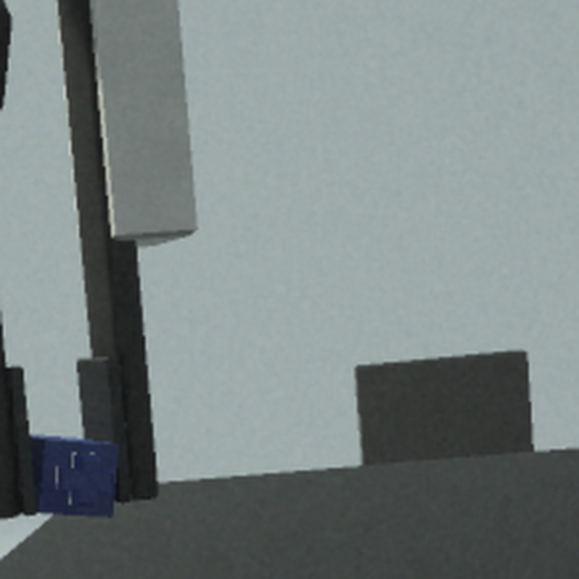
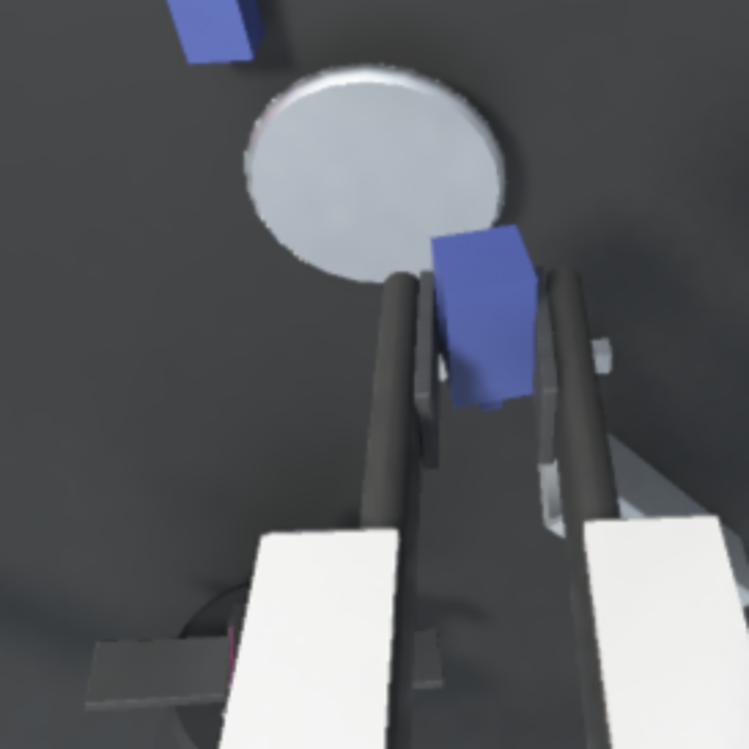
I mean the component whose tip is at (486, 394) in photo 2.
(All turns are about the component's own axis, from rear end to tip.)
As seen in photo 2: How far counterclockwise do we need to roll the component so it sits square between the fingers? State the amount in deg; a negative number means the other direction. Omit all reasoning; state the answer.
-11

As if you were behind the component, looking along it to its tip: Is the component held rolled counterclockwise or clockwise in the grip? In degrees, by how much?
counterclockwise, 11°

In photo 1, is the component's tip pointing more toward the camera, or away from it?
toward
